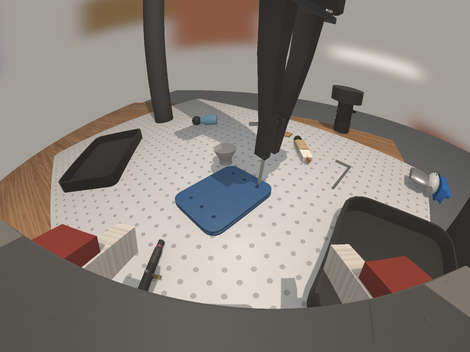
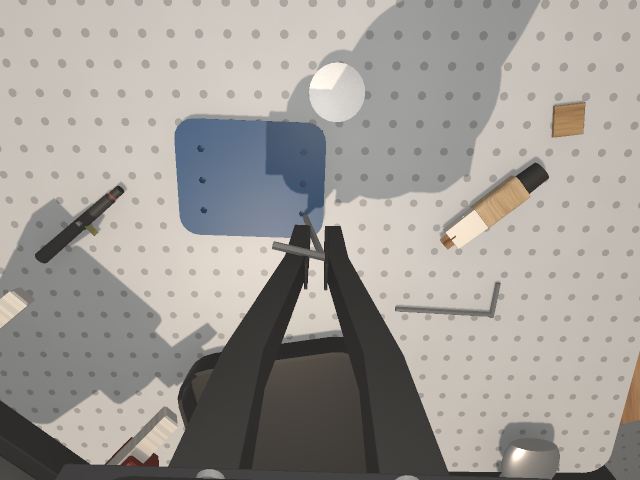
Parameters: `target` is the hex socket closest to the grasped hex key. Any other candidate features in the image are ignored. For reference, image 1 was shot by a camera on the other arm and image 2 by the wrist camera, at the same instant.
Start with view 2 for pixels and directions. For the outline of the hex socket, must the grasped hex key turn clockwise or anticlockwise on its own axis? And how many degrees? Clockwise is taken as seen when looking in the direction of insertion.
Hard to tell from this view: probably between 10 degrees clockwise and 30 degrees anticlockwise. I'd look again from closer, or from another side.

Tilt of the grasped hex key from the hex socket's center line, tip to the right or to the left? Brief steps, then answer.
Tip at (305, 216)
50 mm back along its center line: (319, 249)
If it were straight, that would be at (300, 244)
The difference has a component of 18.3 px to the right
At about 2.36 px/mm, that's 18.3 / 2.36 = 7.8 mm
Its tail end leans asin(7.8 / 50) = 9° that way, so its tip points to the left
Answer: Left

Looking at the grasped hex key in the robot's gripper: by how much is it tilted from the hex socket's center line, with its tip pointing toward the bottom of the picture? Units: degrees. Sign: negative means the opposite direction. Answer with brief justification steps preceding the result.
Tip at (305, 216)
50 mm back along its center line: (319, 249)
If it were straight, that would be at (300, 244)
The difference has a component of 4.8 px toward the bottom of the picture
At about 2.25 px/mm, that's 4.8 / 2.25 = 2.1 mm
Its tail end leans asin(2.1 / 50) = 2° that way, so its tip points toward the top of the picture
Answer: -2

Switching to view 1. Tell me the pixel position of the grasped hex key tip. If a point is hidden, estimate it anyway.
(258, 182)

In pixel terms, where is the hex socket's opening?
(256, 186)

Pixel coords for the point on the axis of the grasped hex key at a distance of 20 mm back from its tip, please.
(262, 164)

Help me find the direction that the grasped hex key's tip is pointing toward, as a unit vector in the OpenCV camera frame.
[-0.11, 0.85, 0.51]

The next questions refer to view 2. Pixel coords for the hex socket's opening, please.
(302, 213)

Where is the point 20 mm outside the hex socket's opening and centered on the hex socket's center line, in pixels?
(300, 222)

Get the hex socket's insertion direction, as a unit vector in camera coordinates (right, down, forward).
[0.00, -0.29, 0.96]

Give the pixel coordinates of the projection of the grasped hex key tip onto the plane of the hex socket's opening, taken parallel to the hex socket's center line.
(305, 215)

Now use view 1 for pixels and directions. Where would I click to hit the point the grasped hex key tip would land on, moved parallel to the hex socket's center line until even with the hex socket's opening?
(258, 186)
